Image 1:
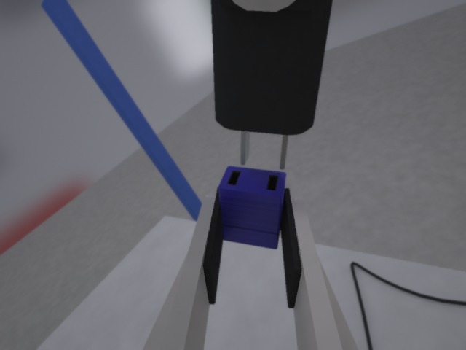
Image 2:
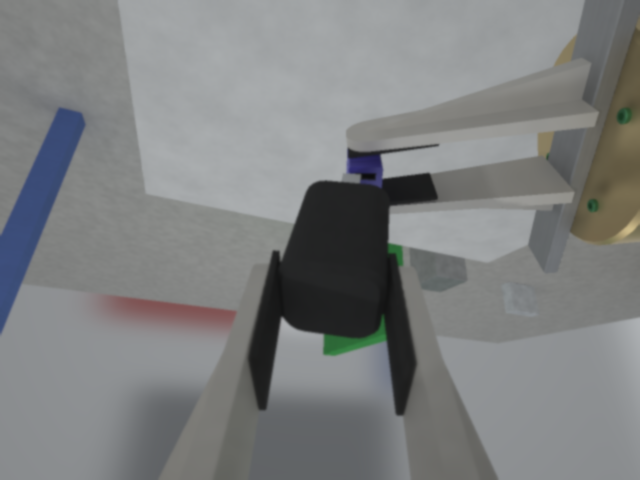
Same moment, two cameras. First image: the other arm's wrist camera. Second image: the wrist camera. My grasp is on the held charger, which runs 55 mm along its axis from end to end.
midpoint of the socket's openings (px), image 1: x=253, y=179
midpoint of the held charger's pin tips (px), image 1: x=263, y=163
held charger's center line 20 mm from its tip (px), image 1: x=267, y=102
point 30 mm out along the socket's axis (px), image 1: x=254, y=88
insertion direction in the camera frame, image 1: [0.03, 0.80, 0.60]
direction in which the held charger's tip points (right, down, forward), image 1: [0.00, 0.86, 0.51]
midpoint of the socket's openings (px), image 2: x=364, y=191
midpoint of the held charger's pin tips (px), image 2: x=350, y=190
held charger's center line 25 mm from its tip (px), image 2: x=343, y=232
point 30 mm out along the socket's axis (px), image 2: x=368, y=242
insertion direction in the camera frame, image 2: [0.04, -0.64, 0.76]
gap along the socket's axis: 3 mm
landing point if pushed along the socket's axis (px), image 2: x=350, y=185
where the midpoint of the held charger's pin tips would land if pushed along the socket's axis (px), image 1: x=263, y=171
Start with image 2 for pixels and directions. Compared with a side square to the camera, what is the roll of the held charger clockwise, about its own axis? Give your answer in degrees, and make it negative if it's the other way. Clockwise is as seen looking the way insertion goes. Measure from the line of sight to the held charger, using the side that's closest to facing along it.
-6
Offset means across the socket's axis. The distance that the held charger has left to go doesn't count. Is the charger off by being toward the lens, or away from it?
Toward the lens, 3 mm.
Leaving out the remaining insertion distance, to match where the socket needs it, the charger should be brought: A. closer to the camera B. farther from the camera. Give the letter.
B
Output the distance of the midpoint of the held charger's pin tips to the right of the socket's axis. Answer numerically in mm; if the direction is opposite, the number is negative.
-5
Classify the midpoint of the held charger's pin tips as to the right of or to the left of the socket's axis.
left
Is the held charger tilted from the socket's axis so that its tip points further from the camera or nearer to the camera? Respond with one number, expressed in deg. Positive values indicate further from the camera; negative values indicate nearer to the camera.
1
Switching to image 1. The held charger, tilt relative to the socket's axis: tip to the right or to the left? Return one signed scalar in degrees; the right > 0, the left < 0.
-1
